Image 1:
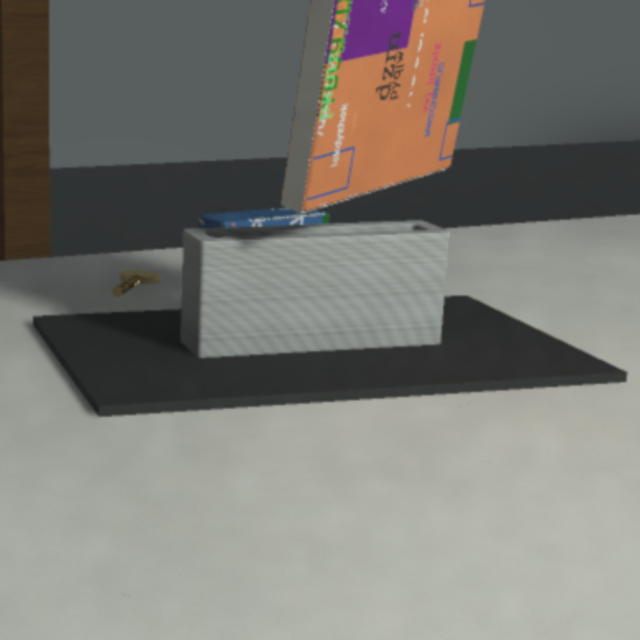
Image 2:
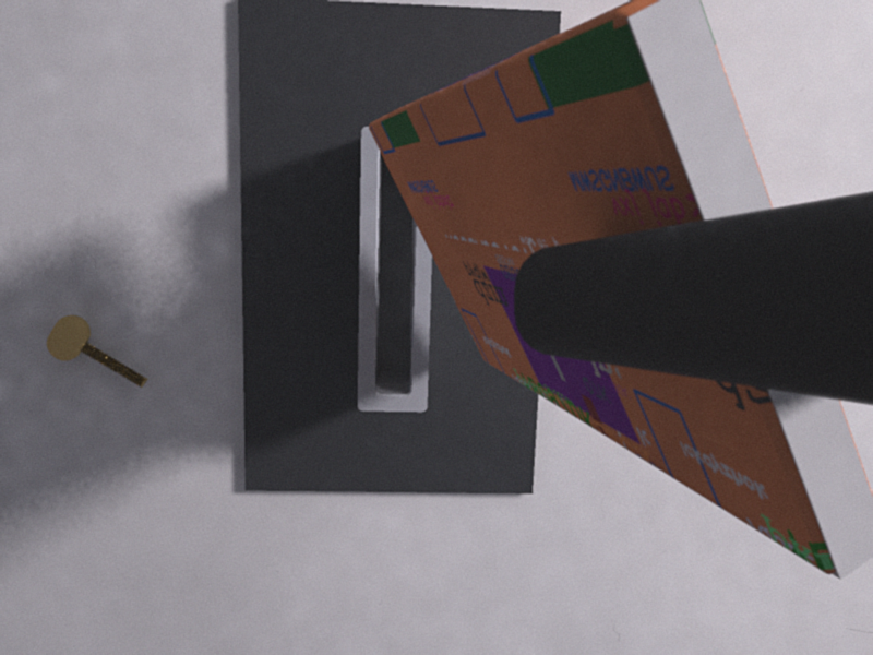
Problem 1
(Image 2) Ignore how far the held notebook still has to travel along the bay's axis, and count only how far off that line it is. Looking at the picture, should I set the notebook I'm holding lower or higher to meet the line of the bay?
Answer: lower
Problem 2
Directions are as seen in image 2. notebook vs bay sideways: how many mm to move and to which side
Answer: 13 mm, left
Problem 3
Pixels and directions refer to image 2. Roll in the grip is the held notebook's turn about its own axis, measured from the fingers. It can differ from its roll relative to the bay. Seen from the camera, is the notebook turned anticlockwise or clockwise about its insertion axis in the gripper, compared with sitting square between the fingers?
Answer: Anticlockwise
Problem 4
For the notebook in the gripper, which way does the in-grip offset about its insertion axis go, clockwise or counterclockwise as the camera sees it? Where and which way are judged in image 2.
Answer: counterclockwise
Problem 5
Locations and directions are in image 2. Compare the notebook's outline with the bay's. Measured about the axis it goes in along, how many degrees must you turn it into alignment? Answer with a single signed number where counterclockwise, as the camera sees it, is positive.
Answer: -28.9 degrees
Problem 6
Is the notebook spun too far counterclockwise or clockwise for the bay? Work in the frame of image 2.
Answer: Counterclockwise
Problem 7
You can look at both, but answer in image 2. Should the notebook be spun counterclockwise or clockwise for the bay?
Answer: Clockwise
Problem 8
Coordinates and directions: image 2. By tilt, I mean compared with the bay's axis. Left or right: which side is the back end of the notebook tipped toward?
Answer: Right
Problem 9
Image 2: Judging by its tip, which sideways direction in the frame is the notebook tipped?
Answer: Left
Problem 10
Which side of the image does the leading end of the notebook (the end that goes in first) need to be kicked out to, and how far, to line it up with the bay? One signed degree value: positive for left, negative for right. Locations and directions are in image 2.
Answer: -12.9°
